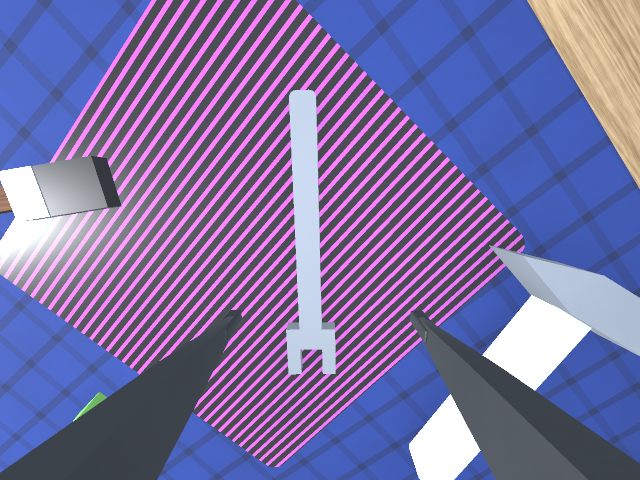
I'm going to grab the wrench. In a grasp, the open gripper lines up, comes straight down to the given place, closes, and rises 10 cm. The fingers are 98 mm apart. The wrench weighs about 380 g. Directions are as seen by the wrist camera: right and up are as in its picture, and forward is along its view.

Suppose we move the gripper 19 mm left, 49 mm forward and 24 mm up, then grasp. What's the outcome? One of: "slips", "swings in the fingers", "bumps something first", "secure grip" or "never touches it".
secure grip

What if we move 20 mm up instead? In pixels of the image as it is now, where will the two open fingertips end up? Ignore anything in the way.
[241, 280] and [410, 280]

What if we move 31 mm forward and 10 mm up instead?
[256, 287] and [393, 287]
